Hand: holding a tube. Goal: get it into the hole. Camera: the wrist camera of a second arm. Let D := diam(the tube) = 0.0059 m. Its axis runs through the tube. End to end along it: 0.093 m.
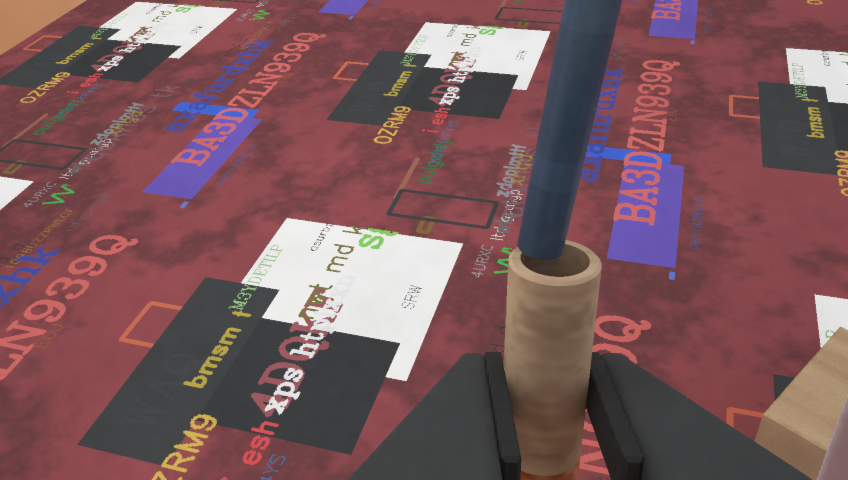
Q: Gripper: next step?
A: Swing the tube's tail end 7° left and 5° away from the camera, pivoting on its leading end. Move the tube 0.002 m right and 0.002 m towards the camera. Then push it straight in.
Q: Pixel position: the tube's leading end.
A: (540, 246)
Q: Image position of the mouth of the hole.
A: (554, 259)
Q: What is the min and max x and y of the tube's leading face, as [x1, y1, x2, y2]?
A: [517, 233, 563, 260]
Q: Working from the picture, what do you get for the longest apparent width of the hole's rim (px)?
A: 70 px
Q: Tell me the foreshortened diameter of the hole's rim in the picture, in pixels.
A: 34 px
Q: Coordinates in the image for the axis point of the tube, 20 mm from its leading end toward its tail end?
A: (571, 102)
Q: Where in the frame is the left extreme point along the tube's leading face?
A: (517, 242)
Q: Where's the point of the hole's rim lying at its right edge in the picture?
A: (589, 261)
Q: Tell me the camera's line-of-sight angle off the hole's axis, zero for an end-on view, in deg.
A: 60°
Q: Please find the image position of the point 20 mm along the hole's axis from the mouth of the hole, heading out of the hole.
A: (566, 105)
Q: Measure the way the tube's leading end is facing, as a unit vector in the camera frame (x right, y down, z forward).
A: [-0.09, 0.82, 0.57]
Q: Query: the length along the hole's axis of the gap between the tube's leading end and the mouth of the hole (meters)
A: 0.001 m
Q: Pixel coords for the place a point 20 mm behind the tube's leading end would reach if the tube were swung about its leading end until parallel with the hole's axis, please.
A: (550, 94)
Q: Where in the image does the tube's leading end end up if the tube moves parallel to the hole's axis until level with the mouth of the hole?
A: (539, 250)
